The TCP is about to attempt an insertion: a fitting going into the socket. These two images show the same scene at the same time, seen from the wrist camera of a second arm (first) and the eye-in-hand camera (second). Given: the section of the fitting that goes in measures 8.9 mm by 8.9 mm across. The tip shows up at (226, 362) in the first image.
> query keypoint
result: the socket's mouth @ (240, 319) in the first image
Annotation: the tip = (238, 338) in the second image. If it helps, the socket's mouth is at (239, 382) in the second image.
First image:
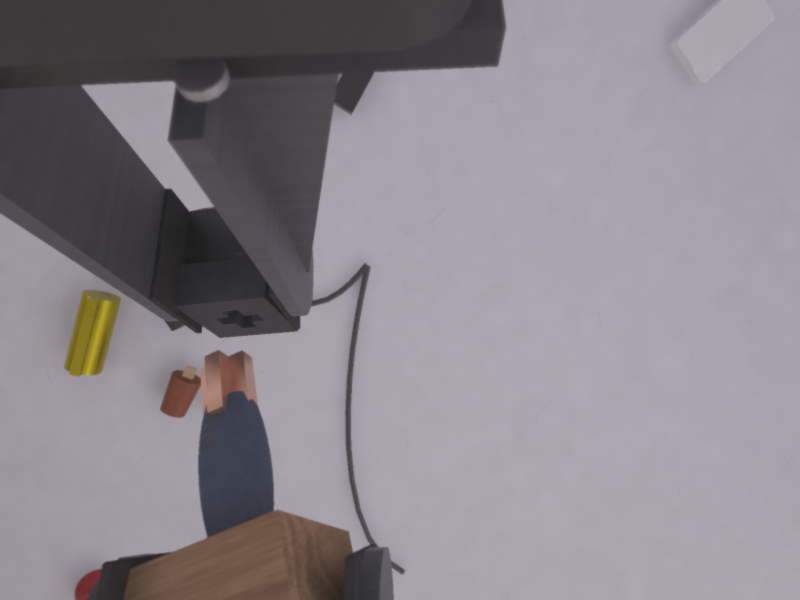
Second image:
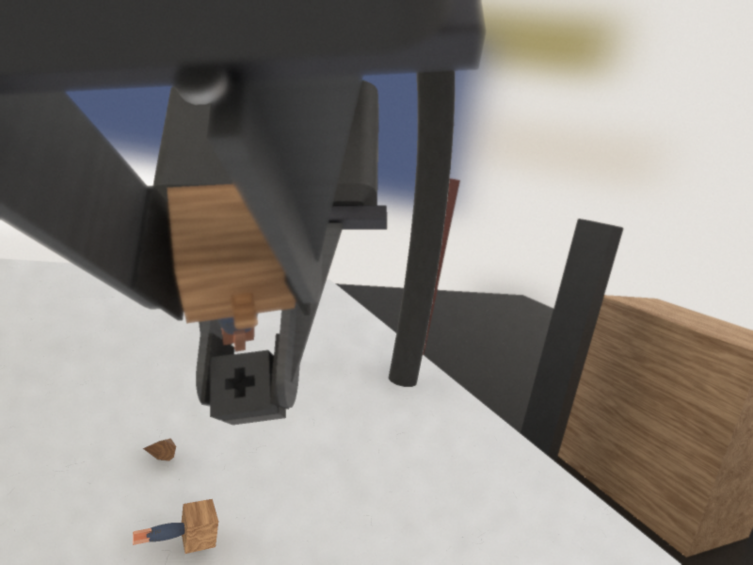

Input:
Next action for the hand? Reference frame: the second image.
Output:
Swing the fitting's rear end 15 degrees left and 11 degrees down in the image, pivoting on its tip. Roll it 9 degrees clockwise, as seen from its rear end. Move the fitting 2 mm left and 11 mm down in the image. Then guide it straight in.

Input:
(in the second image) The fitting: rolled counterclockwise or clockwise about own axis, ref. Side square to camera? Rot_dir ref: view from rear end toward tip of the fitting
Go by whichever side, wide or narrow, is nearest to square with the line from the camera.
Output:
Counterclockwise

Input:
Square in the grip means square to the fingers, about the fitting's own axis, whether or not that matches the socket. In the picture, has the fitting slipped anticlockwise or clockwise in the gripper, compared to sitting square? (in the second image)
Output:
anticlockwise

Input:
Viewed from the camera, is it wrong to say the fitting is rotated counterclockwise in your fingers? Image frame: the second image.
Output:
No
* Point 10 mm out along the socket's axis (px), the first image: (234, 364)
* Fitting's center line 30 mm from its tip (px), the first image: (240, 530)
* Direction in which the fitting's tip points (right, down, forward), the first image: [-0.27, -0.77, 0.58]
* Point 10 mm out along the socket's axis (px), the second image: (229, 375)
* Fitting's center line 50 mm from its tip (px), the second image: (234, 233)
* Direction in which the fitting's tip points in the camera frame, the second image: [-0.21, 0.55, 0.81]
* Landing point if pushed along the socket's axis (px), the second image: (250, 349)
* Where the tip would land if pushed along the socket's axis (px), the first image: (233, 298)

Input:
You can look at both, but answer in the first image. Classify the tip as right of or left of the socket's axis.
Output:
Left
